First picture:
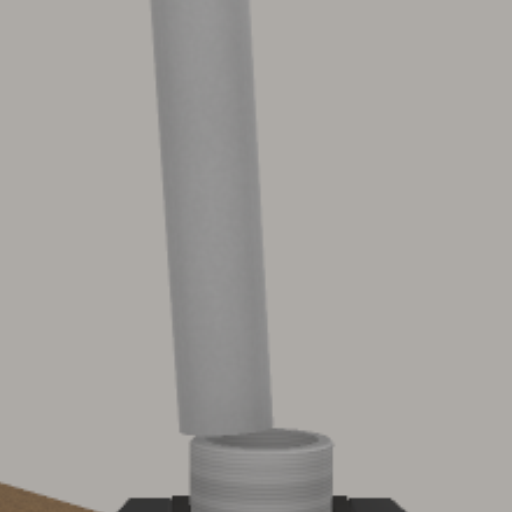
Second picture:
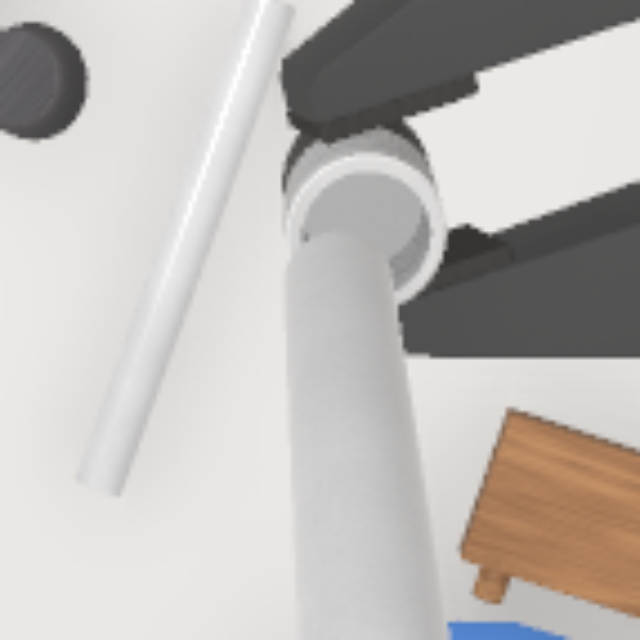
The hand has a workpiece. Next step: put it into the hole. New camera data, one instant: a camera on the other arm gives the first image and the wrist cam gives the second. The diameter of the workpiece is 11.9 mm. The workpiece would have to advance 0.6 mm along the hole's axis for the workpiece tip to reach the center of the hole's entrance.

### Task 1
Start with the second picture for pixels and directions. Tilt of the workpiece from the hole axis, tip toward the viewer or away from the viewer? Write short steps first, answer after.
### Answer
Tip at (337, 283)
50 mm back along its center line: (358, 486)
If it were straight, that would be at (359, 450)
The difference has a component of 35.7 px away from the viewer
At about 10.47 px/mm, that's 35.7 / 10.47 = 3.4 mm
Its tail end leans asin(3.4 / 50) = 4° that way, so its tip points toward the viewer
Final answer: toward
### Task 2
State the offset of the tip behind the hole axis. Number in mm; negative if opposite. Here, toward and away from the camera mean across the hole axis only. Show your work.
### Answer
The second picture: tip at (337, 283), hole at (366, 236)
The first picture: tip at (226, 428), hole at (261, 438)
Let g be the gap along the axis, d the offset away from the second picture's camera, and s the offset to the right in the second picture
s ≈ -3.8 mm
In the second picture it looks 4.4 mm out along the axis: 0.27 g + 0.96 d + 0.03 s = 4.4
In the first picture it looks 1.2 mm out along the axis: 0.99 g - 0.17 s = 1.2
Solving: g = 0.6 mm, d = 4.5 mm
Final answer: 4.5
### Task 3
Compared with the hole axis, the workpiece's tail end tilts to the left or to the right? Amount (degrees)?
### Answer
left, 1 deg
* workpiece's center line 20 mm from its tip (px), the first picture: (216, 268)
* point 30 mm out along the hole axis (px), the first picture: (264, 188)
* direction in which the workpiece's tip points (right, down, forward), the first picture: [0.07, 0.99, 0.15]
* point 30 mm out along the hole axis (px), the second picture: (381, 322)
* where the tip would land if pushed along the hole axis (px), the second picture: (337, 281)
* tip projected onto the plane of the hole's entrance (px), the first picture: (226, 432)
